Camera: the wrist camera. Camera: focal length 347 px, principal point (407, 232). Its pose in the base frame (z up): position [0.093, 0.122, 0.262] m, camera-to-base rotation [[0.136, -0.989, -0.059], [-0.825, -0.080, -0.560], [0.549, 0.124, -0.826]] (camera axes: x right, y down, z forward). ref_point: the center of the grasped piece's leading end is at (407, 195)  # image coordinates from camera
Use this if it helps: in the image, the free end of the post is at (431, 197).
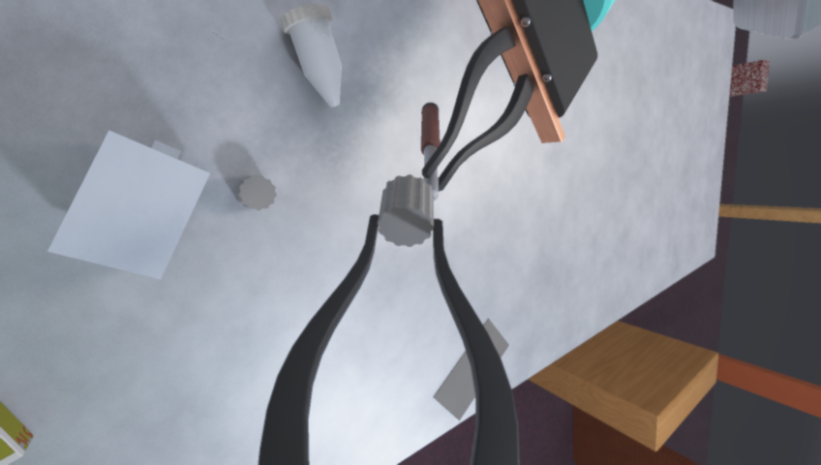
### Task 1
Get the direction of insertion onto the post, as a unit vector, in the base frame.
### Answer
[0.64, -0.39, -0.66]
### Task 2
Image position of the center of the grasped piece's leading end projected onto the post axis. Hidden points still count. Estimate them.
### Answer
(431, 202)
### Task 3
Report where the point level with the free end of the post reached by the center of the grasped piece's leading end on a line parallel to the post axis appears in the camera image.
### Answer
(408, 190)
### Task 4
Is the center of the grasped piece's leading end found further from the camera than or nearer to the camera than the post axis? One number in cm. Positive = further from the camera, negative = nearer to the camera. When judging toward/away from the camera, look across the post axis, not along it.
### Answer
-0.36
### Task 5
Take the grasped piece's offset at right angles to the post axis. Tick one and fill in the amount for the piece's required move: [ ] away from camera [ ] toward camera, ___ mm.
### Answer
Away from camera, 3.6 mm
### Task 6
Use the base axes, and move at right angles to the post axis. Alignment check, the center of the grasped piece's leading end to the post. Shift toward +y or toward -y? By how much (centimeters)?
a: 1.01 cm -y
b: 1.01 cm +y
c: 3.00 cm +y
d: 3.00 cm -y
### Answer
a
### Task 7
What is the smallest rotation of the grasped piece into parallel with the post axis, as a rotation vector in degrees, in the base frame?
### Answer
[0, 1, 0]
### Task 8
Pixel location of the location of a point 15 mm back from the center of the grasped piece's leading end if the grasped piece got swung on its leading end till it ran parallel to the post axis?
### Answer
(406, 217)
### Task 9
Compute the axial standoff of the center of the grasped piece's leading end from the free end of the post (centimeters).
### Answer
0.34
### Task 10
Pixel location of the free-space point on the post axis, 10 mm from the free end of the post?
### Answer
(431, 211)
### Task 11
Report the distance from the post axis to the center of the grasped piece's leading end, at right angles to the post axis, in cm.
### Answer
1.11
